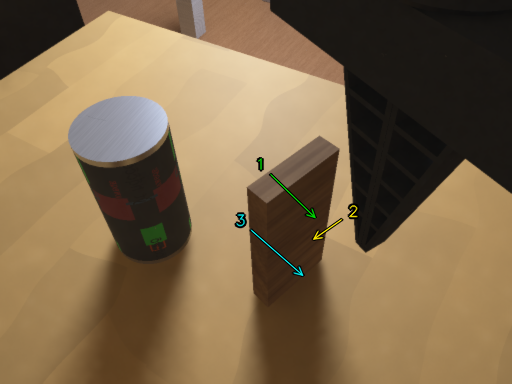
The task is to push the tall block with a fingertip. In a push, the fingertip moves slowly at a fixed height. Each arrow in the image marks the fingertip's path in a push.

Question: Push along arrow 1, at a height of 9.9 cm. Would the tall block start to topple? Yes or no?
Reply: Yes
